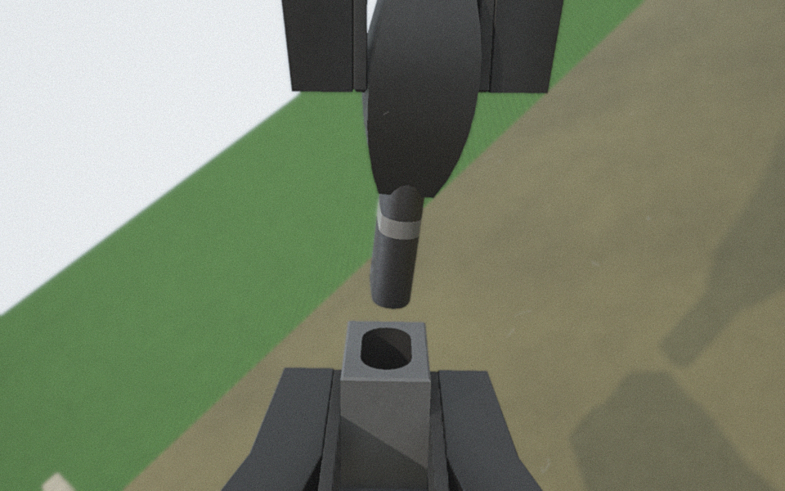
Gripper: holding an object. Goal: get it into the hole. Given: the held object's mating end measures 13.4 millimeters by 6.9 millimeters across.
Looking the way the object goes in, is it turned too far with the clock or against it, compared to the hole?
Against it
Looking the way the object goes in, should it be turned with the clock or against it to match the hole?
With it
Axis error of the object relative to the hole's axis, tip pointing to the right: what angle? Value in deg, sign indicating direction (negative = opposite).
-6
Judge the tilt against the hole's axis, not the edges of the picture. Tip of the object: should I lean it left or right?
Right.
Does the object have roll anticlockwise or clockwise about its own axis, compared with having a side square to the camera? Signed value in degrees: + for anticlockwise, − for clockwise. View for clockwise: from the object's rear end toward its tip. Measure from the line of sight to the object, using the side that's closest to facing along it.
8
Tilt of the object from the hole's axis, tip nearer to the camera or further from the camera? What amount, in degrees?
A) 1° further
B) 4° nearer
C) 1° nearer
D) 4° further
D
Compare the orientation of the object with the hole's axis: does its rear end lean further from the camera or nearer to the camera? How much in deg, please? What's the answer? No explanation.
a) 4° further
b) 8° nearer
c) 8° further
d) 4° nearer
d
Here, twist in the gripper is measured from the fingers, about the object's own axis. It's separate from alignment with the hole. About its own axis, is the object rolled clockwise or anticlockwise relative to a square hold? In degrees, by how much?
0°
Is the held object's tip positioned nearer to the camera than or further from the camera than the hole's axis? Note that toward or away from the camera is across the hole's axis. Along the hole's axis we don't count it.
further
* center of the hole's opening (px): x=386, y=347
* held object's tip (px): x=389, y=291
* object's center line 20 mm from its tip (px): x=402, y=185
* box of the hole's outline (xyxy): [360, 327, 411, 369]
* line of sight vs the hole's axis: 62°
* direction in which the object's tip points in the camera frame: [-0.12, 0.91, 0.41]
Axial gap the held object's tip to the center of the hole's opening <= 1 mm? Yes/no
no
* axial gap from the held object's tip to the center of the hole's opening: 7.7 mm
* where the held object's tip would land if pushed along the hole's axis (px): x=388, y=330
